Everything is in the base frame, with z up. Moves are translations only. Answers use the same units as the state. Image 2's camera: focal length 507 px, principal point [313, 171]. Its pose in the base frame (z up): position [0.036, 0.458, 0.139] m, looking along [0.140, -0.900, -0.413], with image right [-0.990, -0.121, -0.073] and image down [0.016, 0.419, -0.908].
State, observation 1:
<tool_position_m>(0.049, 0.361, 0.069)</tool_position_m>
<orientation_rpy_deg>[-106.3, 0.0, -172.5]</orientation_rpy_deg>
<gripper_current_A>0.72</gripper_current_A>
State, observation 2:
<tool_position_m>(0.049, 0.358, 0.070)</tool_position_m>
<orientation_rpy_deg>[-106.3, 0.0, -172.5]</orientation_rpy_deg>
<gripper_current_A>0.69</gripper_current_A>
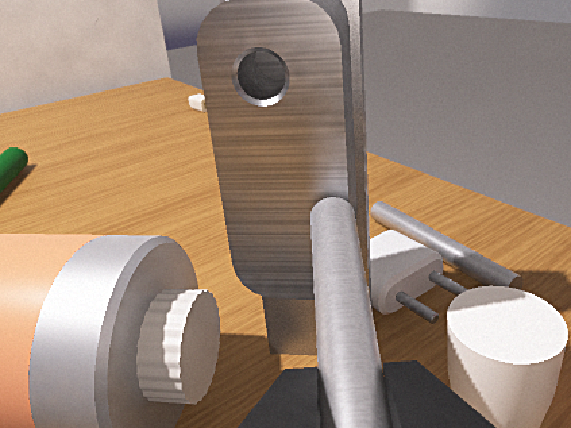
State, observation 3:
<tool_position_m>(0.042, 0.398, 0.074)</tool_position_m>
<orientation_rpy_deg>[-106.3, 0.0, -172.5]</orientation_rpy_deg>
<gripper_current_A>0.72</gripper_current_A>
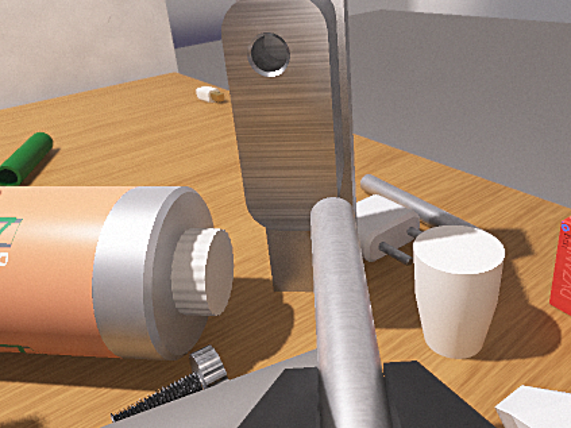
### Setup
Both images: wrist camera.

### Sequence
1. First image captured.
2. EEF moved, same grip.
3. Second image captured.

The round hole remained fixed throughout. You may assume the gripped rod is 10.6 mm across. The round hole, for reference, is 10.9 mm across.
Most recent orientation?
[-106.3, 0.0, -172.5]
